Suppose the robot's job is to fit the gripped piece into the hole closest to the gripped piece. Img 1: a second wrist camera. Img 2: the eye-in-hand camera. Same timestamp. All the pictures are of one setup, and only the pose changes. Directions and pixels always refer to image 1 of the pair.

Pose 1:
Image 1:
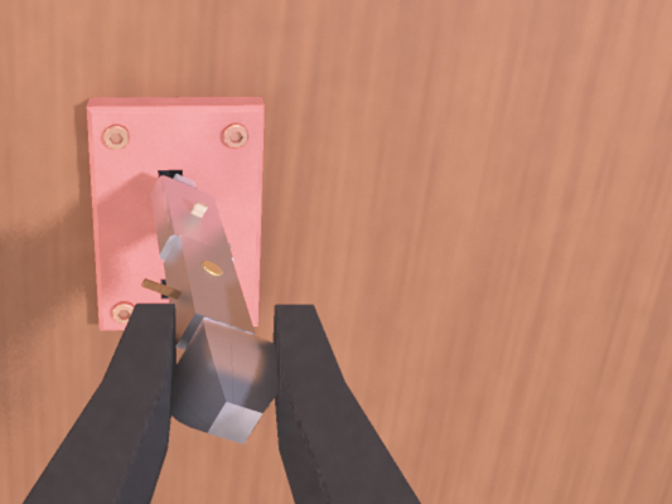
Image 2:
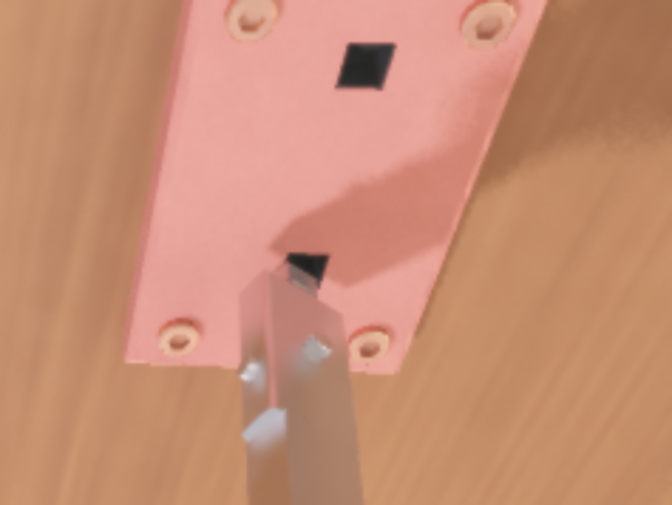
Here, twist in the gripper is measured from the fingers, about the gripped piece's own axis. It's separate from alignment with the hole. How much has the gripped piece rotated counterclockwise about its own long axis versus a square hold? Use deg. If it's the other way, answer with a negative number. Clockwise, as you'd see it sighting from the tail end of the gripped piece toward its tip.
-28
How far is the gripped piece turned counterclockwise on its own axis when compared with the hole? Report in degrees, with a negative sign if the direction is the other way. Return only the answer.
-28
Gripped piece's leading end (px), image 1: [180, 185]
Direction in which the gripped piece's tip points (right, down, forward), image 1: [-0.17, -0.35, 0.92]

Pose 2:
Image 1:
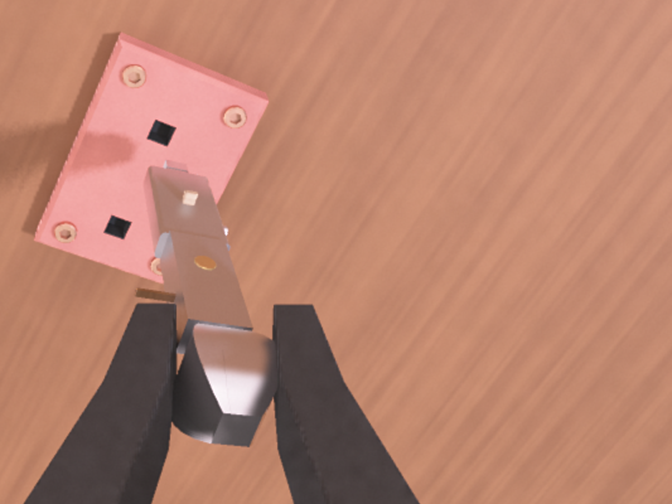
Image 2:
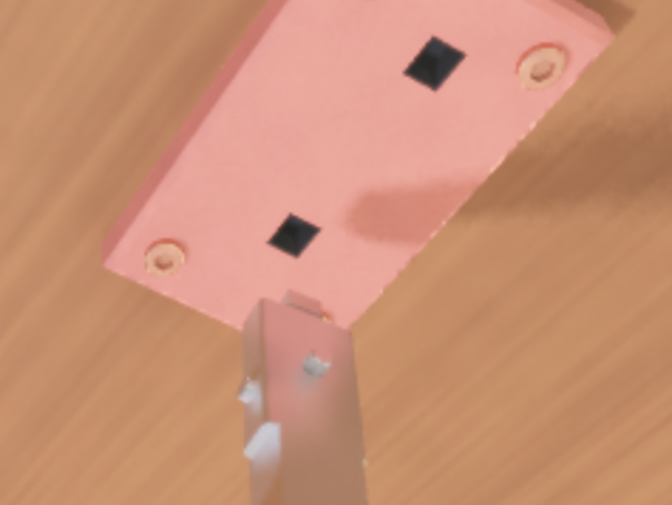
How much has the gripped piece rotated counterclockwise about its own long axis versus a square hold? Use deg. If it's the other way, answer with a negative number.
-18
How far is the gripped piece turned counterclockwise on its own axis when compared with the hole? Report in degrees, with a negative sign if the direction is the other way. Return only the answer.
7
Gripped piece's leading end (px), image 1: [172, 170]
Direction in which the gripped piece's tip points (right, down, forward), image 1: [-0.20, -0.41, 0.89]

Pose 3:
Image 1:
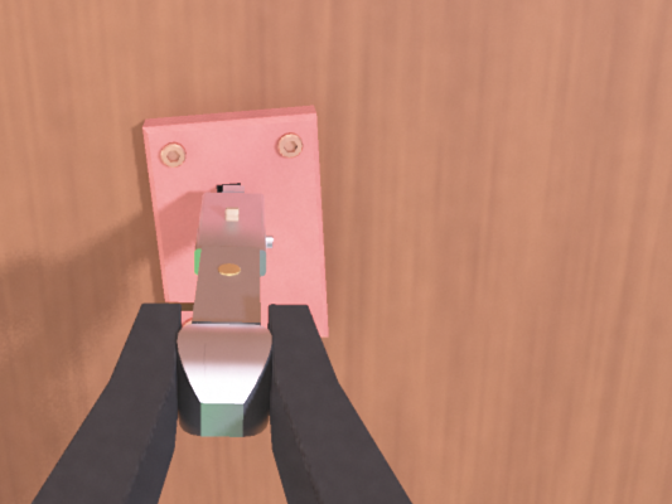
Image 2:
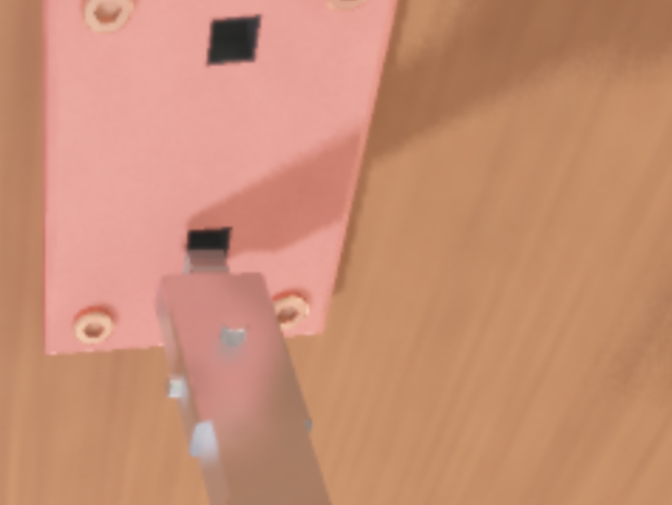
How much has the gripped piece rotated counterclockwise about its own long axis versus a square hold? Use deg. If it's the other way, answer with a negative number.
0
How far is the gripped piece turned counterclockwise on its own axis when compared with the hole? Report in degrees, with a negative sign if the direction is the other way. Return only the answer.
-6
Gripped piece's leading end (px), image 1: [233, 194]
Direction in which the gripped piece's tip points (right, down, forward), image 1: [0.01, -0.31, 0.95]

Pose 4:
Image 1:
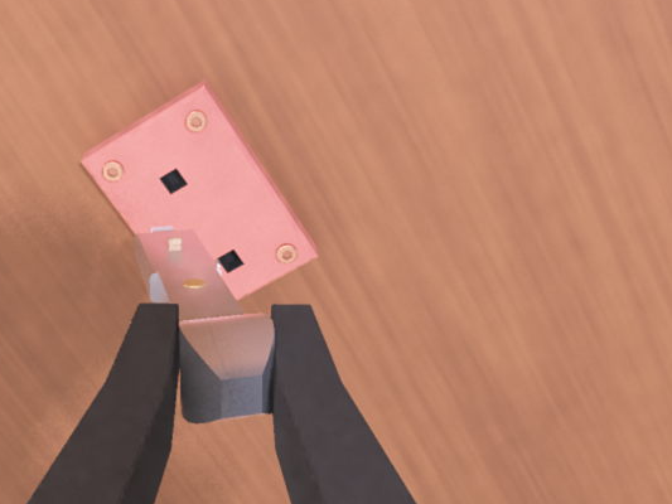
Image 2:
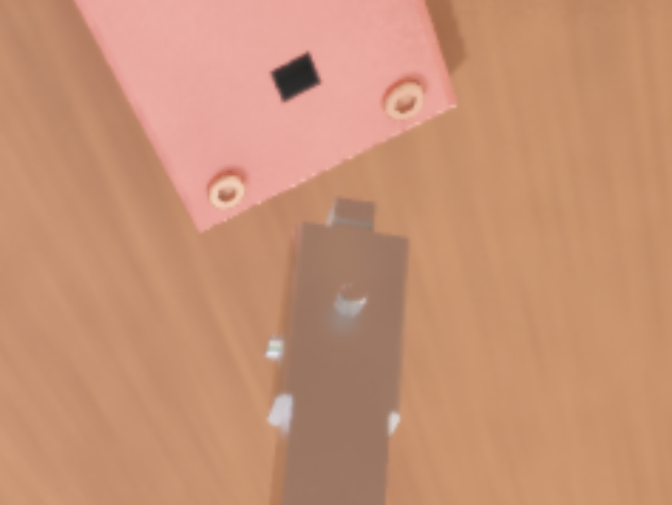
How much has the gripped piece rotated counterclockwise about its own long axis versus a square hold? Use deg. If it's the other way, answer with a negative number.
1
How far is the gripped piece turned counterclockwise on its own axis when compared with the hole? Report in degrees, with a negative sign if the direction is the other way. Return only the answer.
-33
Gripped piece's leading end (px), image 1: [161, 236]
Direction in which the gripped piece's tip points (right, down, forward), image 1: [-0.24, -0.14, 0.96]

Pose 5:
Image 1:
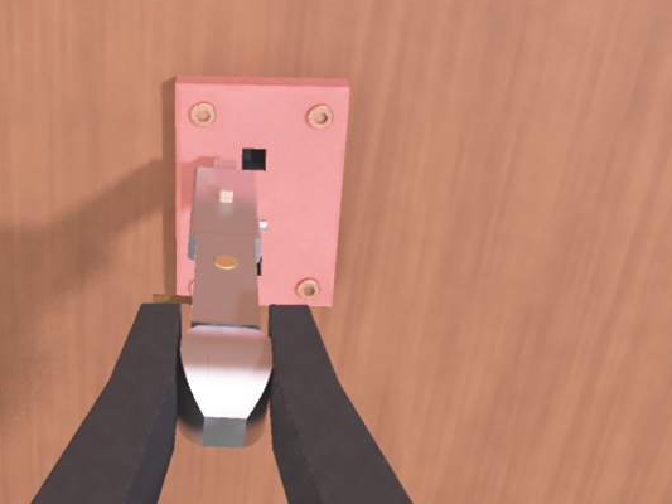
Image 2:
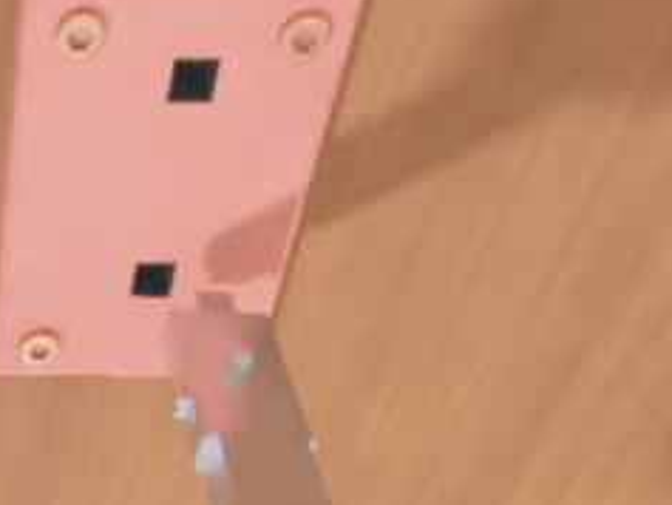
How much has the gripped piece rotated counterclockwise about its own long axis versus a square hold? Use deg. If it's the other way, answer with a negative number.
-4
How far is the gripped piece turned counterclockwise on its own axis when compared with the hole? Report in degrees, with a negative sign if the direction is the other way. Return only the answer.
-3
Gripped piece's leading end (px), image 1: [224, 168]
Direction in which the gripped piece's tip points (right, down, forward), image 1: [-0.02, -0.42, 0.91]
